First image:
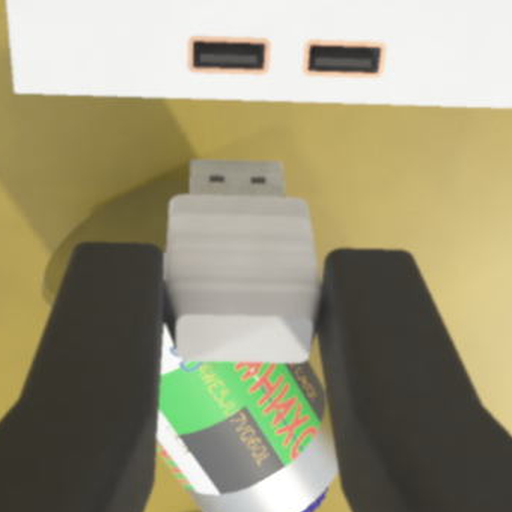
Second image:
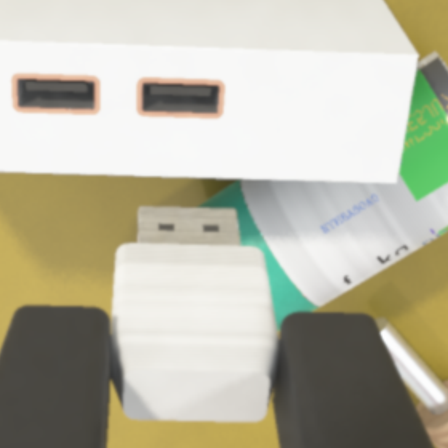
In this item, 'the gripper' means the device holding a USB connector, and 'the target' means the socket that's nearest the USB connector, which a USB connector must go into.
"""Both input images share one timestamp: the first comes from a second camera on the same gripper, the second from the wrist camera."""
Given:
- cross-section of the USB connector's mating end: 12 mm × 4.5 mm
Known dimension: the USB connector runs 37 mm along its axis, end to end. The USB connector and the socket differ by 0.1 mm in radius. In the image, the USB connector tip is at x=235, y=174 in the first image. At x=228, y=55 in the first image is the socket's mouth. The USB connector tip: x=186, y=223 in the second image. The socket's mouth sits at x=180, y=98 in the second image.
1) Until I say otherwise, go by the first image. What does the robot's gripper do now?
It's lined up and straight, so push it straight in.

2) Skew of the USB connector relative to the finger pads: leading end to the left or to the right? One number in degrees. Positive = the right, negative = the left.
0
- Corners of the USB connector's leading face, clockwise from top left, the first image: x=190, y=158, x=281, y=160, x=279, y=191, x=190, y=188
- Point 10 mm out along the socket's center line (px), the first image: x=229, y=77
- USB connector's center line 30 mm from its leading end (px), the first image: x=242, y=302
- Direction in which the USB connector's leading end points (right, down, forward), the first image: [-0.02, -0.56, 0.83]
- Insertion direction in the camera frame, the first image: [-0.02, -0.56, 0.83]
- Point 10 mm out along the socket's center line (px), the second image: x=181, y=121
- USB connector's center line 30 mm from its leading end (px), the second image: x=193, y=357
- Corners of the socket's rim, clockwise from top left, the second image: x=142, y=82, x=220, y=84, x=218, y=113, x=141, y=111
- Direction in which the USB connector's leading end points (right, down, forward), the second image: [-0.02, -0.56, 0.83]
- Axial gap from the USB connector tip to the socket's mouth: 44.1 mm
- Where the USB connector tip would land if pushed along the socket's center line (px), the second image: x=180, y=98
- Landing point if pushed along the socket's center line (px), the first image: x=229, y=55
